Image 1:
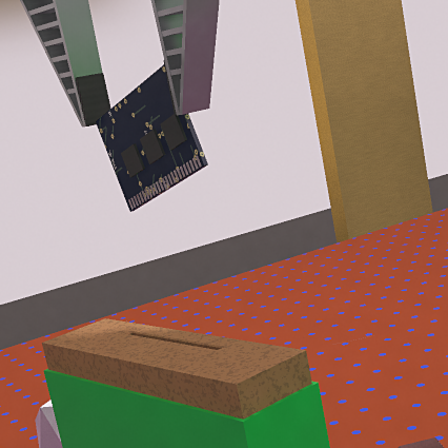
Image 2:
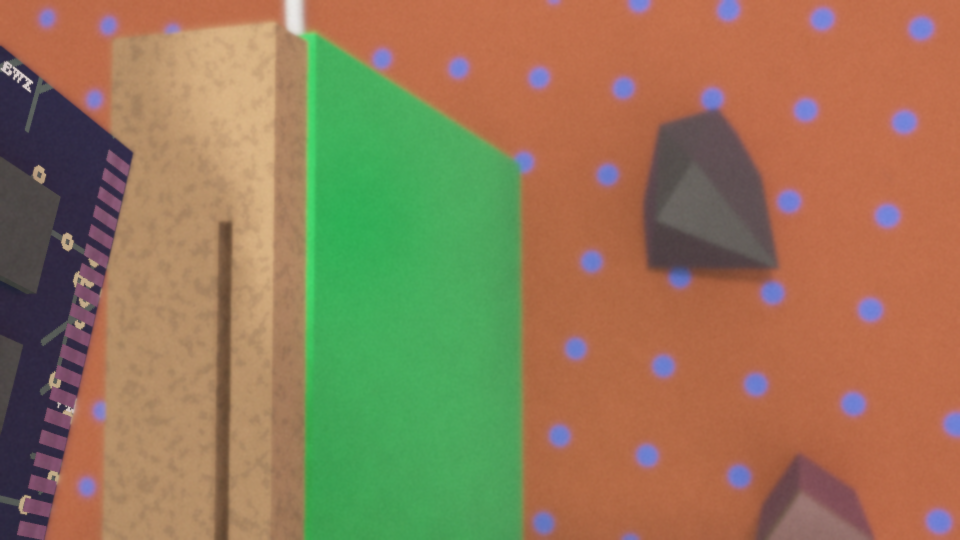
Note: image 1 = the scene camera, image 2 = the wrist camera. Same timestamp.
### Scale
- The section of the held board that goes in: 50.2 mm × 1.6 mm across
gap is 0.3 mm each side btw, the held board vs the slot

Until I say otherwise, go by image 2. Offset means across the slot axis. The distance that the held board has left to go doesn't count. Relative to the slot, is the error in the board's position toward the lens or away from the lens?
Toward the lens
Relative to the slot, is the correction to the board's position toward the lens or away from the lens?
Away from the lens
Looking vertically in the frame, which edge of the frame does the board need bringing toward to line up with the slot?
The bottom edge
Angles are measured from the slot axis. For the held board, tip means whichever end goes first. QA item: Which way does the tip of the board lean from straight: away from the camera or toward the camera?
The tip leans 2.2° away from the camera.
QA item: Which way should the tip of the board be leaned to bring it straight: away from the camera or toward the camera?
The tip should be leaned 2.2° toward the camera.
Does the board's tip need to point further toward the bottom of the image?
No
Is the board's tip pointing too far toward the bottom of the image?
Yes
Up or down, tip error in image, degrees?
Down 17.2°
